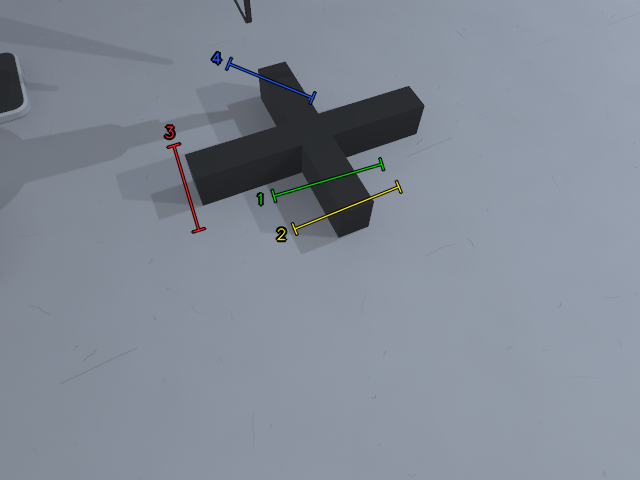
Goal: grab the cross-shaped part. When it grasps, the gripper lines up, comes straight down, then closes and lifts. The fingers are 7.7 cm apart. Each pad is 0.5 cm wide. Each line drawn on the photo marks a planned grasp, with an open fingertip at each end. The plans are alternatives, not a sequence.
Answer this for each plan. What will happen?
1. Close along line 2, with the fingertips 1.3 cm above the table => It's held firmly, and lifts cleanly.
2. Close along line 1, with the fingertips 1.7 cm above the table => It's held firmly, and lifts cleanly.
